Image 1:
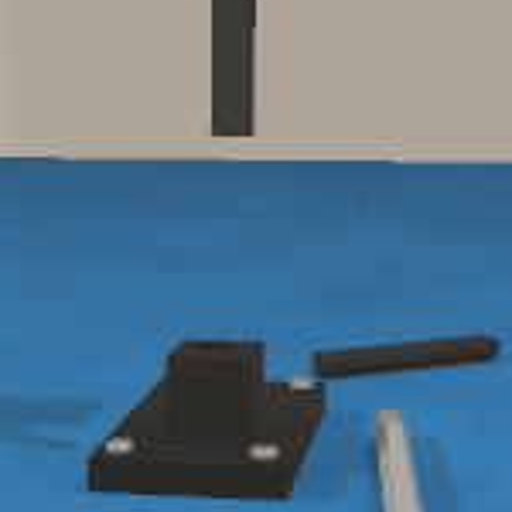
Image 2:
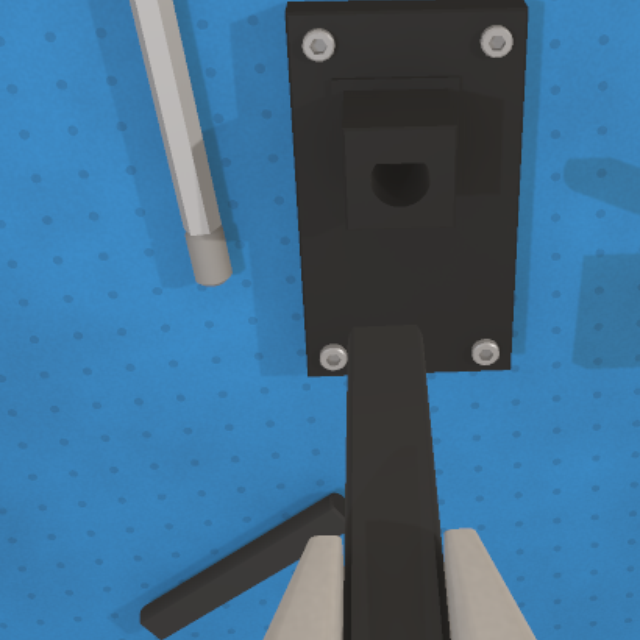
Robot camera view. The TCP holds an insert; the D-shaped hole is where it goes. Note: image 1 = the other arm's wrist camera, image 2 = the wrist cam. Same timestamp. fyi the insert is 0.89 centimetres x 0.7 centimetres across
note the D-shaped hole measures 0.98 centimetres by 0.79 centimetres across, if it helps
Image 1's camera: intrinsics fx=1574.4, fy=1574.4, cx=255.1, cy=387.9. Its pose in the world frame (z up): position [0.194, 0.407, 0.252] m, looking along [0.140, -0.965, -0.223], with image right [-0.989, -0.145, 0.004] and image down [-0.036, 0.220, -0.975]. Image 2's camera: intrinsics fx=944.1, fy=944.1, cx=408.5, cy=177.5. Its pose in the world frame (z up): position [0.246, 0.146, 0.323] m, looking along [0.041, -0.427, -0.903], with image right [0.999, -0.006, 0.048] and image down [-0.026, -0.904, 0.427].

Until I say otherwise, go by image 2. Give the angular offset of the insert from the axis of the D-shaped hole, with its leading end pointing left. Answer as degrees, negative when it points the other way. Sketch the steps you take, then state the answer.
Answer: Leading end at x=385, y=339
30 mm back along its center line: x=393, y=549
If it were straight, that would be at x=393, y=534
The difference has a component of 1.9 px left
At about 11.07 px/mm, that's 1.9 / 11.07 = 0.2 mm
Its tail end leans asin(0.2 / 30) = 0° that way
So: 0
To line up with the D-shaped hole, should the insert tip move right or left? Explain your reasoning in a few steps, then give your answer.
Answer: Leading end at x=385, y=339, D-shaped hole at x=400, y=180
Gap along the axis ≈ 45.0 mm
Pushed straight in, it lands at x=378, y=178
Its miss has a component of 22.0 px left
Scale that way ≈ 6.18 px/mm
Offset = 22.0 / 6.18 = 3.6 mm
So: right
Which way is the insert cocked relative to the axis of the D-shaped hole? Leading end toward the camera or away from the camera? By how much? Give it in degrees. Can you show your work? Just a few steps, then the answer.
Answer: If it were straight, the insert would be seen about 35° from end-on
It's seen about 39° from end-on
Its tail end leans 39 - 35 = 4° away from the camera, so its leading end points toward the camera
So: toward, 4 deg
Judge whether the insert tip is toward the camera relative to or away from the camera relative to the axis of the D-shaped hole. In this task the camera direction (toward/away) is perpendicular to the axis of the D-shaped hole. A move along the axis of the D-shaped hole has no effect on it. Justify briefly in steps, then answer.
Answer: Image 2: leading end at x=385, y=339, D-shaped hole at x=400, y=180
Image 1: leading end at x=232, y=136, D-shaped hole at x=215, y=347
Let g be the gap along the axis, d the offset away from image 2's camera, and s the offset to the right in image 2
s ≈ -3.6 mm
In image 2 it looks 18.7 mm out along the axis: 0.43 g + 0.9 d + 0.02 s = 18.7
In image 1 it looks 43.9 mm out along the axis: 0.98 g + 0.2 d + 0.02 s = 43.9
Solving: g = 45.0 mm, d = -0.6 mm
So: toward
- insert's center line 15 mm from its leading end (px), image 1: x=233, y=63
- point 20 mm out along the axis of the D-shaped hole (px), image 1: x=215, y=255
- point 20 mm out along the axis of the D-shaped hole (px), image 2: x=406, y=240
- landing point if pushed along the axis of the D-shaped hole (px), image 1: x=232, y=348
